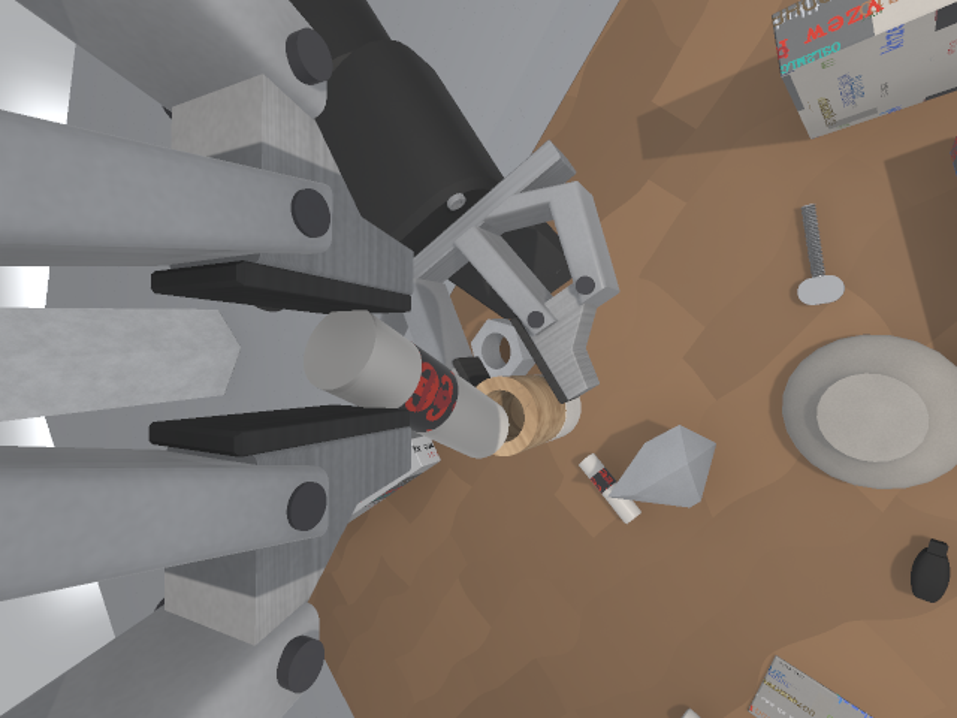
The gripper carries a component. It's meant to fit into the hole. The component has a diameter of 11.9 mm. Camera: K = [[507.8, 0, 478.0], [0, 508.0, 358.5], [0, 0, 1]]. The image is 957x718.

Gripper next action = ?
Swing the component's rear end 20° toward the bottom of the picture and 5° away from the viewer, pivoting on its leading end. Move the component 2.1 mm toward the top of the picture and 6.1 mm away from the viewer. Then guide it straight in.
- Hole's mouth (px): (500, 416)
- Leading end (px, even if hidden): (483, 429)
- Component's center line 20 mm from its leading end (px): (431, 399)
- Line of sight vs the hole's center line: 27°
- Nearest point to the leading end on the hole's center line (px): (455, 425)
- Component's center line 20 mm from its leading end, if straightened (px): (426, 443)
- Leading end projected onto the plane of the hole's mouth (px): (524, 419)
